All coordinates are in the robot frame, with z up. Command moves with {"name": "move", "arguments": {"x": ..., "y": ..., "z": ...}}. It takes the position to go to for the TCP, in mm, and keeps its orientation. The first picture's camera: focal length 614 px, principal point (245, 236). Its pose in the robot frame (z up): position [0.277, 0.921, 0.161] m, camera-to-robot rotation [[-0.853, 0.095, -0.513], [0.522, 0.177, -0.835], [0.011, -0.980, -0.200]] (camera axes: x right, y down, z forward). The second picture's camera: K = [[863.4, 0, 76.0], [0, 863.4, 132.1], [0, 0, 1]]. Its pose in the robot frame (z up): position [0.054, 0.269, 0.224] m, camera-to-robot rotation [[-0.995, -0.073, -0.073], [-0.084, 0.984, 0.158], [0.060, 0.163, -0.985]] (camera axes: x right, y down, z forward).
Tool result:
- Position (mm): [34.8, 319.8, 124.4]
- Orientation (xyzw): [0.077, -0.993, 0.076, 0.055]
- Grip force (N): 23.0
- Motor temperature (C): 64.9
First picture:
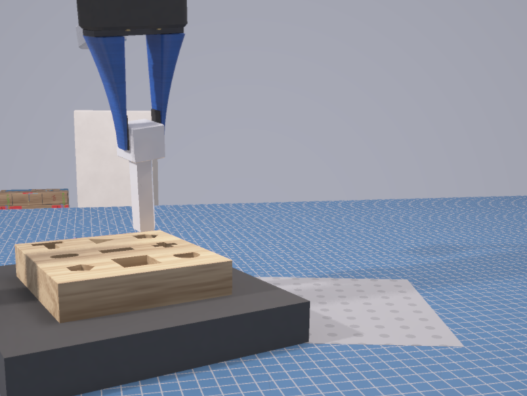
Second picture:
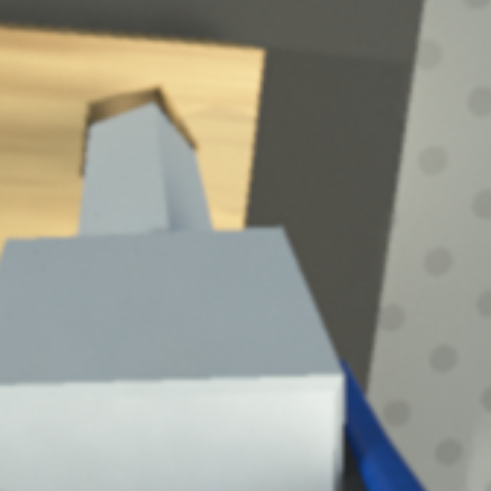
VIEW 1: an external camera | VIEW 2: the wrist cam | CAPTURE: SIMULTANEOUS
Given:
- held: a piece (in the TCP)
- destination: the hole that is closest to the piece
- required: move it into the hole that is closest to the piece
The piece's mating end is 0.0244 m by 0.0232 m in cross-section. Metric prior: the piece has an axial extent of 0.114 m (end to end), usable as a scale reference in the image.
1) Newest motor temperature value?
64.9 C
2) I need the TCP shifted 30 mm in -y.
{"name": "move", "arguments": {"x": 34.8, "y": 289.8, "z": 124.4}}
